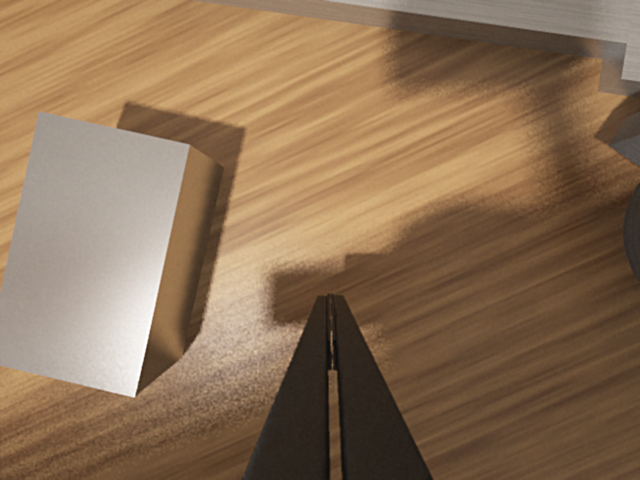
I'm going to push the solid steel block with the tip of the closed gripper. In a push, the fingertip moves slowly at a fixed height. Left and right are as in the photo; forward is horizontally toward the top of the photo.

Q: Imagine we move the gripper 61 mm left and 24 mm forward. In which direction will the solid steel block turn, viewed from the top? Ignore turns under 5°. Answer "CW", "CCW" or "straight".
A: CCW

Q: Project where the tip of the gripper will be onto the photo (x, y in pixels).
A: (144, 233)

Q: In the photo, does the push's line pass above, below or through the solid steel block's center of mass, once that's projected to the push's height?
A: Above it

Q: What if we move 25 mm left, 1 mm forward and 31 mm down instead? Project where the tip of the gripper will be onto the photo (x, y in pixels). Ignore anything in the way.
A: (268, 291)

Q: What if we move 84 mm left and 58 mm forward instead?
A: (73, 129)

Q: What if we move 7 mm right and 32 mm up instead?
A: (359, 331)
